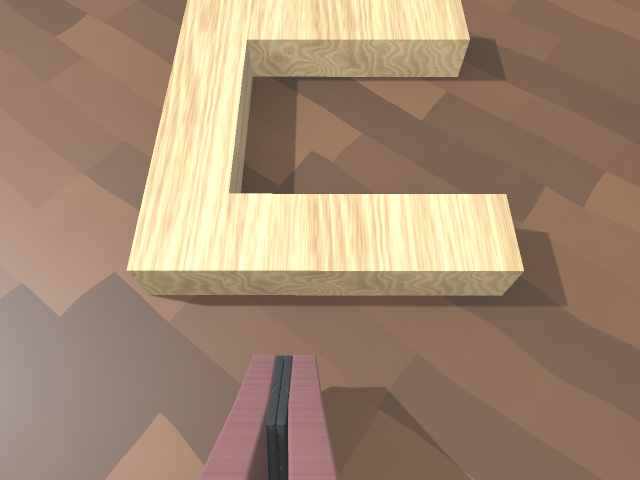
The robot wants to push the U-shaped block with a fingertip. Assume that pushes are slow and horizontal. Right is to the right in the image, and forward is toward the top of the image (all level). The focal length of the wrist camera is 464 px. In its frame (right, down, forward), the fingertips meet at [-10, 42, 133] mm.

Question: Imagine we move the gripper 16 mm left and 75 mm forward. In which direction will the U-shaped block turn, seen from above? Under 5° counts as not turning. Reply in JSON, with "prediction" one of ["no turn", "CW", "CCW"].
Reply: {"prediction": "CW"}
